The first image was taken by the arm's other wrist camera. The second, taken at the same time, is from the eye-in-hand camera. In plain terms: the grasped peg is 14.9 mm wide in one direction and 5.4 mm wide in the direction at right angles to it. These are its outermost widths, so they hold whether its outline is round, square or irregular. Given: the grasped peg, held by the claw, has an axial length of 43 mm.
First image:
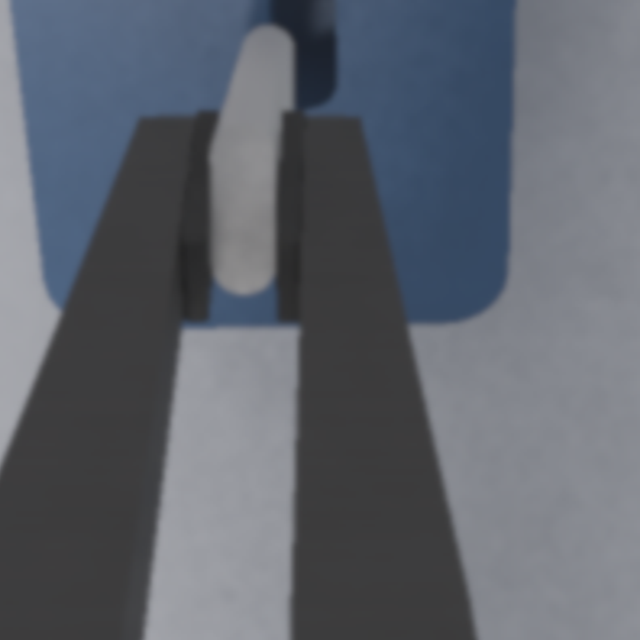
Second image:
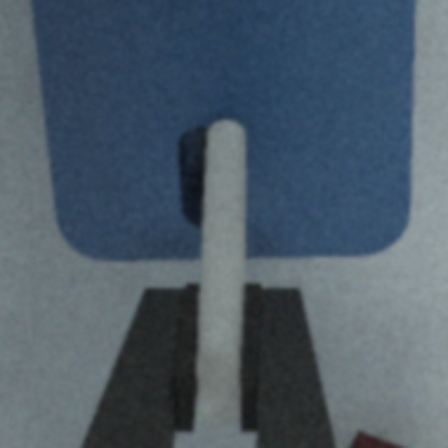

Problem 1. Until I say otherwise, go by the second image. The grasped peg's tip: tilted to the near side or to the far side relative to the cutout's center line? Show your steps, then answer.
If it were straight, the grasped peg would be seen about 24° from end-on
It's seen about 40° from end-on
Its tail end leans 40 - 24 = 16° to the far side, so its tip points to the near side
Answer: Near side
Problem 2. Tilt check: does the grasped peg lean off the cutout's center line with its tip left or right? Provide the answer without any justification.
Left
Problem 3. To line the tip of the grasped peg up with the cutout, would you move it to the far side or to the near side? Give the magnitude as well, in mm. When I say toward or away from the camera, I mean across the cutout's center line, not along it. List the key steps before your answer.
The second image: tip at (227, 160), cutout at (203, 178)
The first image: tip at (268, 93), cutout at (303, 42)
Let g be the gap along the axis, d the offset away from the second image's camera, and s the offset to the right in the second image
s ≈ 3.2 mm
In the second image it looks -3.0 mm out along the axis: 0.41 g + 0.91 d - 0.02 s = -3.0
In the first image it looks 5.6 mm out along the axis: 0.47 g - 0.88 d - 0.08 s = 5.6
Solving: g = 3.5 mm, d = -4.8 mm
Answer: 4.8 mm to the far side
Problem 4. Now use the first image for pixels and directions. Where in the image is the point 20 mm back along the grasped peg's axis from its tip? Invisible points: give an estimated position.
(258, 140)
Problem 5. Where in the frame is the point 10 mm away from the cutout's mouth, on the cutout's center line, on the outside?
(302, 88)
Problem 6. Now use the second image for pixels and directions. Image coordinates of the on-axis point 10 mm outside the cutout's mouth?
(199, 206)
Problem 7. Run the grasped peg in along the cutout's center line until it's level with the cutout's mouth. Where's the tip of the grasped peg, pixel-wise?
(228, 151)
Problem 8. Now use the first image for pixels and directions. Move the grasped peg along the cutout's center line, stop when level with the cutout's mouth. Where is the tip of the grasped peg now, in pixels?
(269, 78)
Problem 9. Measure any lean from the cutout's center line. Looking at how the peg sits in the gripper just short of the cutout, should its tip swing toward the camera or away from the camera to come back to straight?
Its tip should swing 16° toward the camera.
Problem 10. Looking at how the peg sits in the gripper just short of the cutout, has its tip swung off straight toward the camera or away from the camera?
Its tip has swung 16° away from the camera.
